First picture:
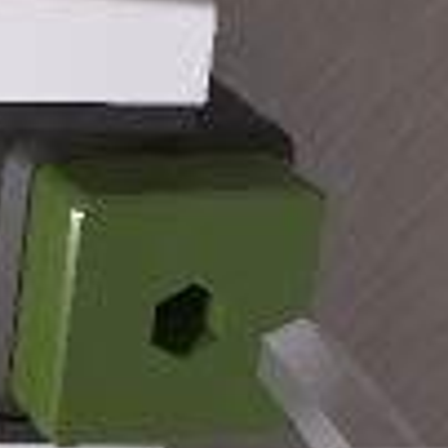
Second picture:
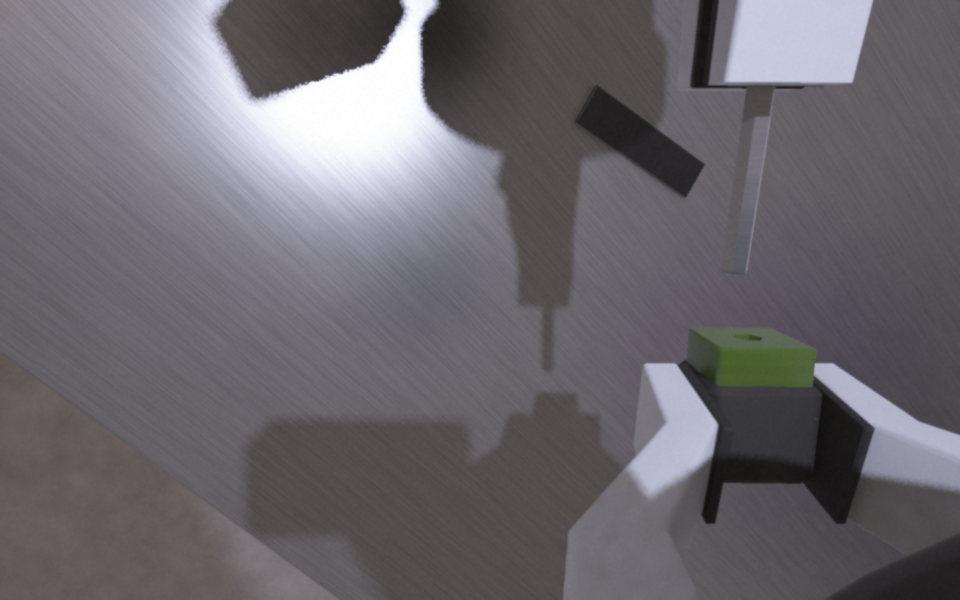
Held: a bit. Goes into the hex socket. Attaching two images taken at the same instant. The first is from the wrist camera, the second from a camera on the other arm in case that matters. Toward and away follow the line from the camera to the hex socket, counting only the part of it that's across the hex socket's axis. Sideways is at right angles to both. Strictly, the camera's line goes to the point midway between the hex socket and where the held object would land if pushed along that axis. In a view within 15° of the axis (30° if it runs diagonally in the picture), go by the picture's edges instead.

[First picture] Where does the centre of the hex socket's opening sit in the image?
(188, 322)

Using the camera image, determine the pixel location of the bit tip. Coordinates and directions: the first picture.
(294, 354)

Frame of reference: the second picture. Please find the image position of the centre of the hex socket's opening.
(748, 337)

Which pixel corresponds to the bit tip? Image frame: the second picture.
(733, 271)

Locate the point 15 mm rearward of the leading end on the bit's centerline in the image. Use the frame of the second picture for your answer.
(746, 185)

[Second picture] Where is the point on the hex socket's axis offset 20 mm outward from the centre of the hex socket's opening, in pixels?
(758, 225)

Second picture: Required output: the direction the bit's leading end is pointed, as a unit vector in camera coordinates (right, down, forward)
[0.00, 0.95, 0.30]

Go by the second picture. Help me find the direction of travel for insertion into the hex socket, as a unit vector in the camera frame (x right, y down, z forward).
[0.00, 0.98, 0.18]

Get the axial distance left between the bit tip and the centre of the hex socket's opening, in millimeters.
12 mm

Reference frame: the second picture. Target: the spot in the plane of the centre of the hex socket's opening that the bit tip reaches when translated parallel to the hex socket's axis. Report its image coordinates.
(728, 336)

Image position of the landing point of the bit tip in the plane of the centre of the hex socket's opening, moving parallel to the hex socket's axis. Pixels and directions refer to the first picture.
(201, 269)

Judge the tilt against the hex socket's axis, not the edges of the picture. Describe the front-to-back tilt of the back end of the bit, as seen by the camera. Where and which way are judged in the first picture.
Leaning toward the camera

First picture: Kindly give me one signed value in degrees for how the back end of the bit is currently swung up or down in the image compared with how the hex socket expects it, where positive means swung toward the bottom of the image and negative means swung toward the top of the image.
+5°

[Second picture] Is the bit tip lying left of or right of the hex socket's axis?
Left

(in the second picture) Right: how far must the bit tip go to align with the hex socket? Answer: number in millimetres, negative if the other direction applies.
+3
